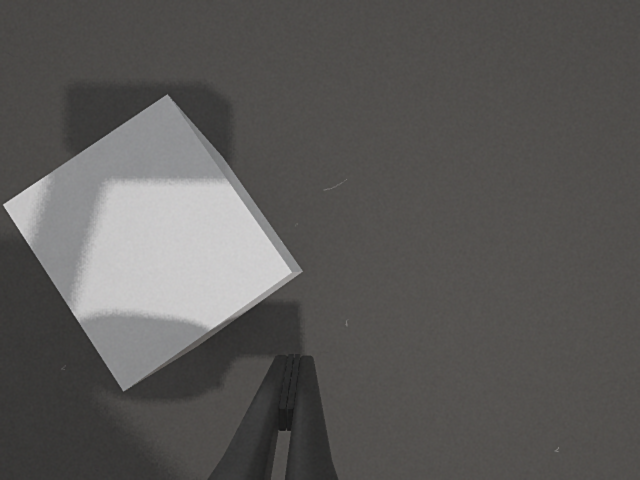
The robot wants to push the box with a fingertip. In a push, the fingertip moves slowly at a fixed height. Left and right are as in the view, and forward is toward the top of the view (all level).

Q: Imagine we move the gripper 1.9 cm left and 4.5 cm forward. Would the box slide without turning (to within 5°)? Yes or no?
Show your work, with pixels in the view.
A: The push goes from (294, 363) to (247, 246).
In the view, it goes mostly up.
The center of mass is at (185, 245). Projected to the push's height, it's at (192, 246).
The push's line passes right of the center of mass.
Pushing up, right of the center of mass, turns it counterclockwise.
Answer: No
